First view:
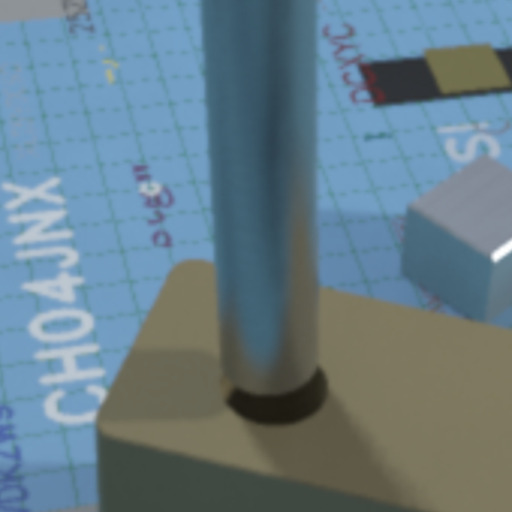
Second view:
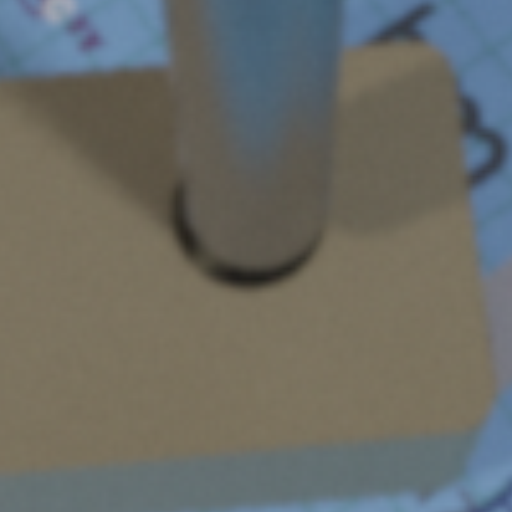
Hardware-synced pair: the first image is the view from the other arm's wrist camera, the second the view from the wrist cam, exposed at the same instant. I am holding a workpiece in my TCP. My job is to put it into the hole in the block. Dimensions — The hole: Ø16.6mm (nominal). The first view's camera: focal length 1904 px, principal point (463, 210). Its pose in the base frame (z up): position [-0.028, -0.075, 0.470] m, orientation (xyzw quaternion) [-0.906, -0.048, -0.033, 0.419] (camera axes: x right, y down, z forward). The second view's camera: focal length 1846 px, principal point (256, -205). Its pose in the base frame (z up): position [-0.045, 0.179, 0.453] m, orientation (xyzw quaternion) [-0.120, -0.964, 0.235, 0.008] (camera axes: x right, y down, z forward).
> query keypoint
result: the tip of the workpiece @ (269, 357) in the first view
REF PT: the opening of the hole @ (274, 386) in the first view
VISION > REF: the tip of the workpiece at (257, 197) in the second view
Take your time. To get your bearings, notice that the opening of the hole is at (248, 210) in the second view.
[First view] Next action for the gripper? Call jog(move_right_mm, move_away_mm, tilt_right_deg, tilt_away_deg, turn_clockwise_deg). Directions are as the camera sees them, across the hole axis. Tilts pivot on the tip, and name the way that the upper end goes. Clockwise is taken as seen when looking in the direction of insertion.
jog(1.0, -0.5, 3, 3, 0)
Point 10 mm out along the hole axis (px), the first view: (277, 339)
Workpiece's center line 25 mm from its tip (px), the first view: (265, 238)
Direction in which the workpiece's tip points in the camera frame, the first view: [-0.05, 0.73, 0.68]
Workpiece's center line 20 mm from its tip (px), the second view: (256, 129)
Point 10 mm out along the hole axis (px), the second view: (244, 185)
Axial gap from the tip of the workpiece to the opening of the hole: 5.6 mm
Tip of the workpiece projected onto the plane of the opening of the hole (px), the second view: (259, 211)
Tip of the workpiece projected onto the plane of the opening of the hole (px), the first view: (268, 383)

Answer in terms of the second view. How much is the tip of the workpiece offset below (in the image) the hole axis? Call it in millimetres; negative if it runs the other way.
0.2

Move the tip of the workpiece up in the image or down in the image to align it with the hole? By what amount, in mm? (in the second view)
0.2 mm up
